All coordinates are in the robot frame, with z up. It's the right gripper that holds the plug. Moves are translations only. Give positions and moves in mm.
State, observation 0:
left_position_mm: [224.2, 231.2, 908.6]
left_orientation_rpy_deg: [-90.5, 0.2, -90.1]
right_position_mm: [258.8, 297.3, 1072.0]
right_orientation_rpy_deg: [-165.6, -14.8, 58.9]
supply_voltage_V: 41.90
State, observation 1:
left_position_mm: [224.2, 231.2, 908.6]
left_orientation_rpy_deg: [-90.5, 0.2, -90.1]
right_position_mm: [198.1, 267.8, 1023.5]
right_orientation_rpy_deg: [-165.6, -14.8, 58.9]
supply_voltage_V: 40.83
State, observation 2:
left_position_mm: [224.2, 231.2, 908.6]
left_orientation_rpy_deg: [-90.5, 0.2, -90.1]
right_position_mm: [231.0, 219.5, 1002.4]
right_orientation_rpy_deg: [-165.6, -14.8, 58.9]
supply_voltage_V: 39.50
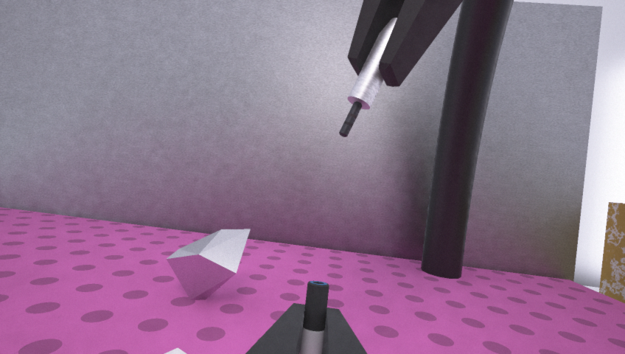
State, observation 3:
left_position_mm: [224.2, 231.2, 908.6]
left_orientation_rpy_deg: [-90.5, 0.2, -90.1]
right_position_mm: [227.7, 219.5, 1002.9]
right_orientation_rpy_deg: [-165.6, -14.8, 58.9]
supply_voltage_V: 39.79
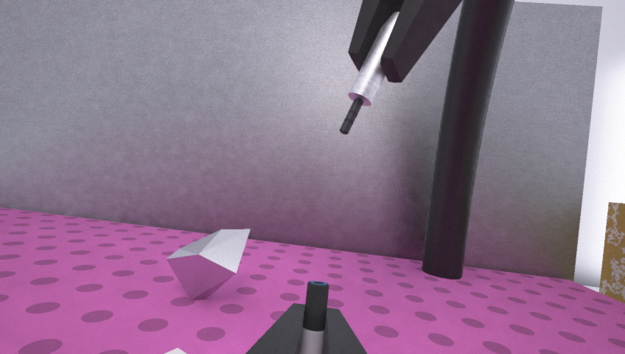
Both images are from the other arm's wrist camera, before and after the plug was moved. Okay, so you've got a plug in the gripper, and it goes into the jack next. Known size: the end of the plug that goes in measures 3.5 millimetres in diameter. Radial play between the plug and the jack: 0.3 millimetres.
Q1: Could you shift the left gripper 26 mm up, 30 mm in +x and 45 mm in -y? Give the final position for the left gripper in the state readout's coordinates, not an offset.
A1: [254.2, 186.2, 934.6]
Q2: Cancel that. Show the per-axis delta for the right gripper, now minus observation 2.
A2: [-3.3, 0.0, 0.5]
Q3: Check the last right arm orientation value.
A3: [-165.6, -14.8, 58.9]
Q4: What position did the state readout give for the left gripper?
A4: [224.2, 231.2, 908.6]
